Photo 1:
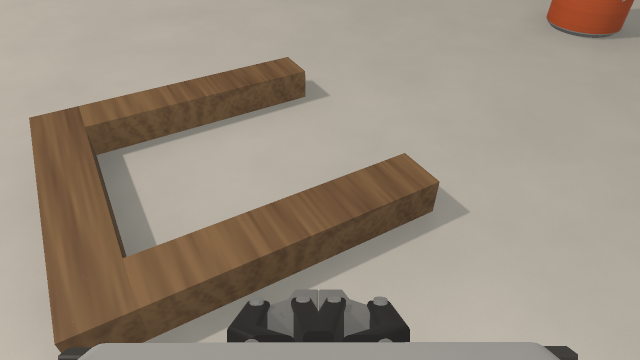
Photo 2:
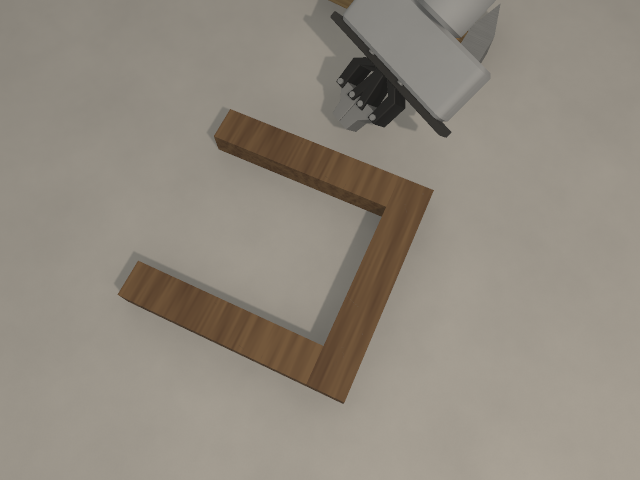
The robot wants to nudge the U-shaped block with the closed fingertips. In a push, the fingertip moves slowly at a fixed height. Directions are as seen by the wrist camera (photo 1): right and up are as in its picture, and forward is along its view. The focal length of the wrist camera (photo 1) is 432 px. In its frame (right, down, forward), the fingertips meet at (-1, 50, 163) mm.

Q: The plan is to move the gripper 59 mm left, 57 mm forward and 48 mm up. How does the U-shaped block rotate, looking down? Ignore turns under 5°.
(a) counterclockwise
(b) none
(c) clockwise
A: b
